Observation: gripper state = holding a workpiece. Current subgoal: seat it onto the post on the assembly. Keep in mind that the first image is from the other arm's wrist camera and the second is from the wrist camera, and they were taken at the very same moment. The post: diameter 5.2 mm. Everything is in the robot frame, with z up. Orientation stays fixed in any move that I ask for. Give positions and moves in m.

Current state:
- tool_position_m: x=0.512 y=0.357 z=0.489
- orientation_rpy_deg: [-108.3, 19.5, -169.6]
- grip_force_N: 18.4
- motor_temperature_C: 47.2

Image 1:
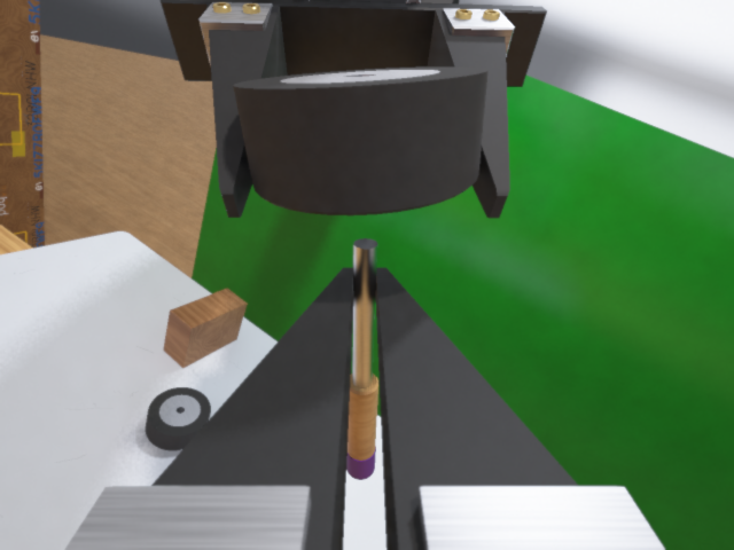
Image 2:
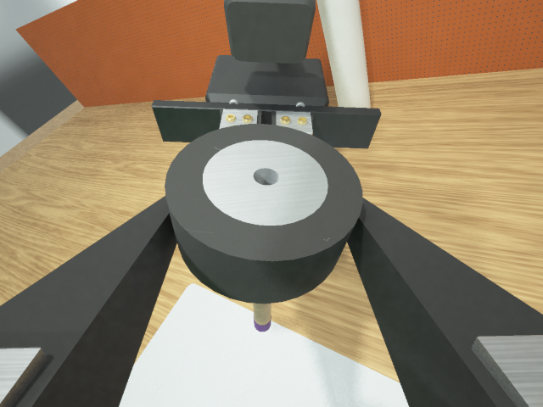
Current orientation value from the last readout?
[-108.3, 19.5, -169.6]
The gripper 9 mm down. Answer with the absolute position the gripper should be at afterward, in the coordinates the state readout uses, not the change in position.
x=0.512 y=0.357 z=0.480
